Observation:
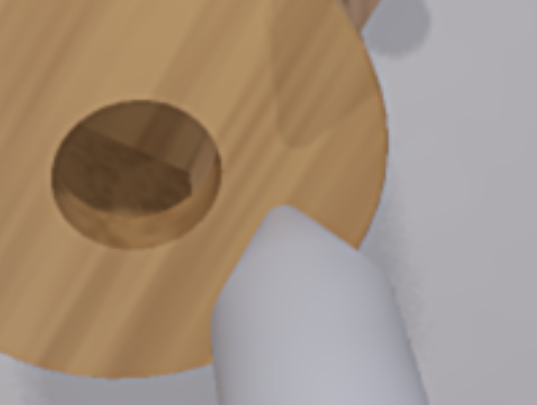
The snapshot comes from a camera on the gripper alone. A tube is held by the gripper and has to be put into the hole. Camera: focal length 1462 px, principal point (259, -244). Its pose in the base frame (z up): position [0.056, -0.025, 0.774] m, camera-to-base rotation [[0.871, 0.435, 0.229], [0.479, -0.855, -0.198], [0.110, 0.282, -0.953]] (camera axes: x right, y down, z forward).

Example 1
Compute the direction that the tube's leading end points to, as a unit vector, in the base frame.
[0.00, 0.00, -1.00]
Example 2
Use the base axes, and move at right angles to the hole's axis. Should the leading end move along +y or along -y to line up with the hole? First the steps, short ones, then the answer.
Move right ≈ -15.1 mm, along [0.82, 0.57, 0.00]
Move farther from the camera ≈ -3.5 mm, along [0.57, -0.82, 0.00]
y: -15.1 × 0.57 + -3.5 × -0.82 = -5.7 mm
Answer: -y
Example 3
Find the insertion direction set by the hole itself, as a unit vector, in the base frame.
[0.00, 0.00, -1.00]
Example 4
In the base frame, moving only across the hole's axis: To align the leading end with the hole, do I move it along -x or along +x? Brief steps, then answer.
Move right ≈ -15.1 mm, along [0.82, 0.57, 0.00]
Move farther from the camera ≈ -3.5 mm, along [0.57, -0.82, 0.00]
x: -15.1 × 0.82 + -3.5 × 0.57 = -14.4 mm
Answer: -x
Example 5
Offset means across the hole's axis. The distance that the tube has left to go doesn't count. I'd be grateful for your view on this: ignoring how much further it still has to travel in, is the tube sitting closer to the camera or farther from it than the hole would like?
farther
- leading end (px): (283, 223)
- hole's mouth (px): (137, 176)
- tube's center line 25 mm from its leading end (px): (317, 384)
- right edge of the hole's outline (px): (221, 163)
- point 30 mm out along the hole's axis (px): (146, 357)
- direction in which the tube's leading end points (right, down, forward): [-0.11, -0.28, 0.95]
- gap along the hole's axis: 8.0 mm
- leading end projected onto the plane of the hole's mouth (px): (274, 182)
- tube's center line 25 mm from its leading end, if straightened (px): (317, 384)
